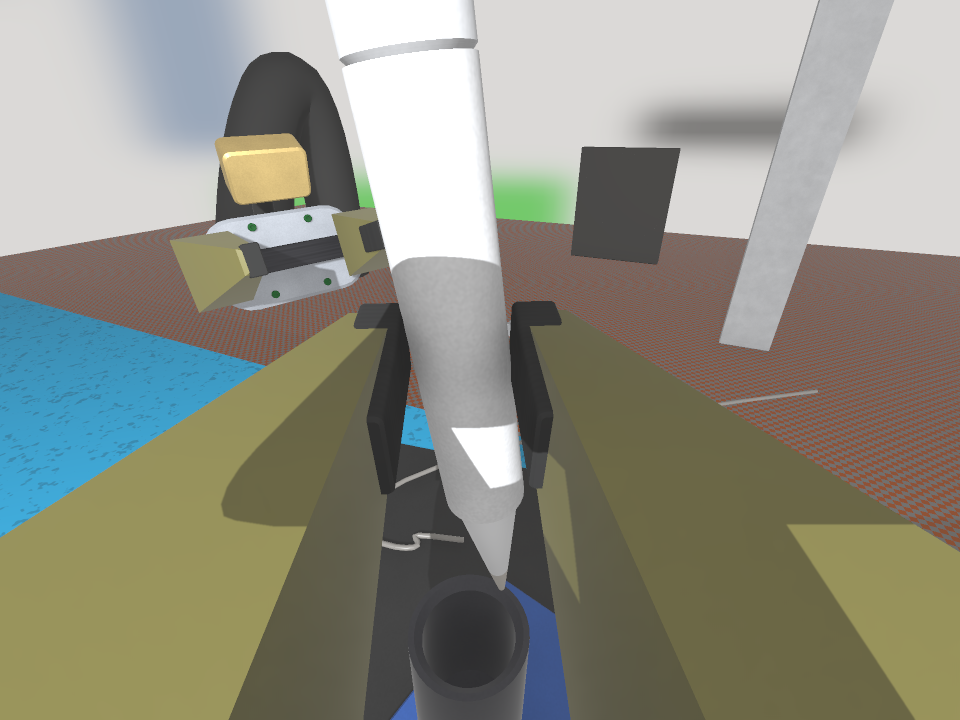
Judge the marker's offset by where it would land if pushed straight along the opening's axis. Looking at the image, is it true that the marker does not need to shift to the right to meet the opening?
Yes
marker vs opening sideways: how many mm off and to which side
9 mm, right
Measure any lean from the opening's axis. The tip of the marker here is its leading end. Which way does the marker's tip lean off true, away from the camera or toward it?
Away
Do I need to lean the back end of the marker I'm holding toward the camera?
No.
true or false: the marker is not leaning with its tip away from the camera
false
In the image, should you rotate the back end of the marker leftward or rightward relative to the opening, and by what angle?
Rightward, 7.3°
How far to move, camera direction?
10 mm toward the camera.
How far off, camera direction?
10 mm too far from the camera.
